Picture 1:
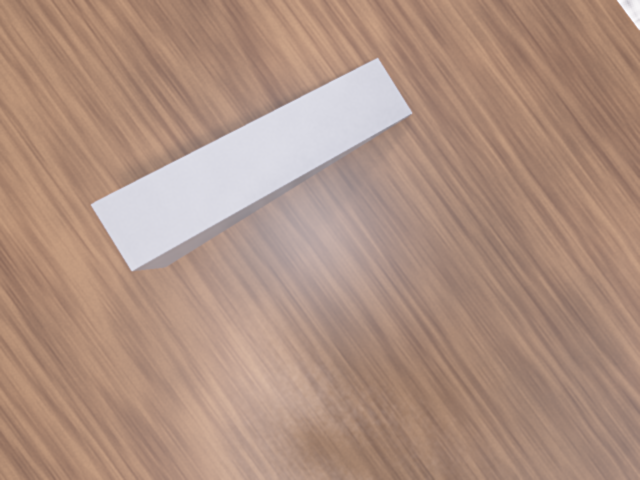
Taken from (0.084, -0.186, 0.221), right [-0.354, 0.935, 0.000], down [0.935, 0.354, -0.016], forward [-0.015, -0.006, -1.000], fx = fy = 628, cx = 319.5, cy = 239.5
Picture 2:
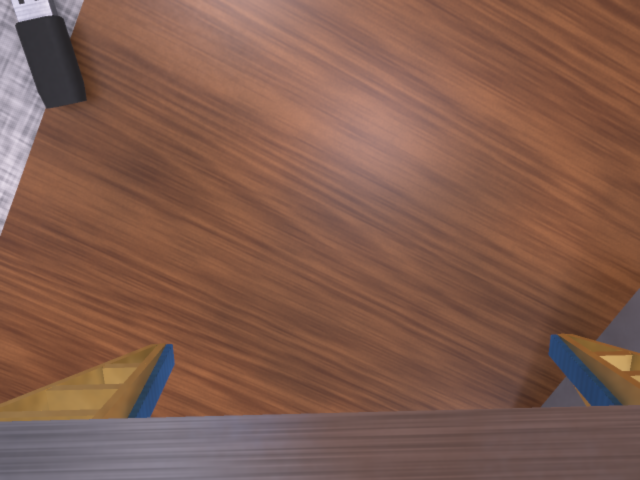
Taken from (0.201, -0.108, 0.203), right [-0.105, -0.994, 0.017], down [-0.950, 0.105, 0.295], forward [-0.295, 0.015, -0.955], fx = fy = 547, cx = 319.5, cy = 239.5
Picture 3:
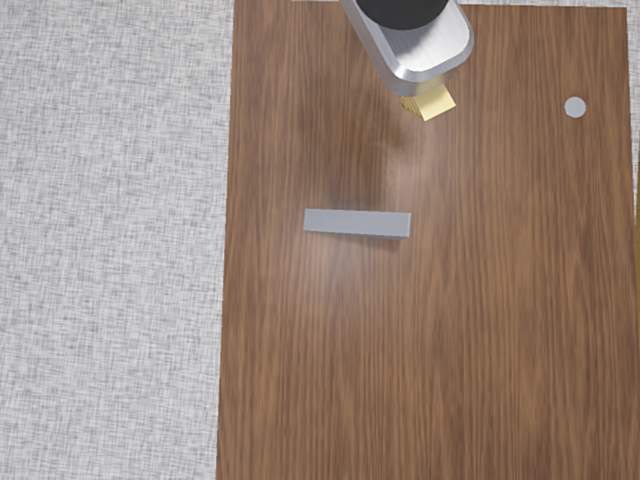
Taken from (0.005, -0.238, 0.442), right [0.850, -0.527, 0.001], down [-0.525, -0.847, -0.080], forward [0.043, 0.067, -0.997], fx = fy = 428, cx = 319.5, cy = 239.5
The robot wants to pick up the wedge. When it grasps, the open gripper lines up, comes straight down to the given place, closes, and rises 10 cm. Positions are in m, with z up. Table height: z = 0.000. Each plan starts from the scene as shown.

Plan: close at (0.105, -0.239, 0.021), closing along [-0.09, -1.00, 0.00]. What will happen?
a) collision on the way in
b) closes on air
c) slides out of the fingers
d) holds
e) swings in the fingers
c

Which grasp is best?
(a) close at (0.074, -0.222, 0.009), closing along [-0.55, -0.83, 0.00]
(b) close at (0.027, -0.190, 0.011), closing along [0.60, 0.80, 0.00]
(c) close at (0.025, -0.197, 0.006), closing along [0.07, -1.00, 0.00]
(a)

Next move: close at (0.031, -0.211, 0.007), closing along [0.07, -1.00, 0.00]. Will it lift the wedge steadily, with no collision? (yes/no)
no

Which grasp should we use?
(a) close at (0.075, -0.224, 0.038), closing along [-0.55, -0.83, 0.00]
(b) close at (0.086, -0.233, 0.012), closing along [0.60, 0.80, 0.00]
(b)

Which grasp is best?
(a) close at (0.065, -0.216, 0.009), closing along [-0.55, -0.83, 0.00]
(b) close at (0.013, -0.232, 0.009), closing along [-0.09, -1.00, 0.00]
(a)
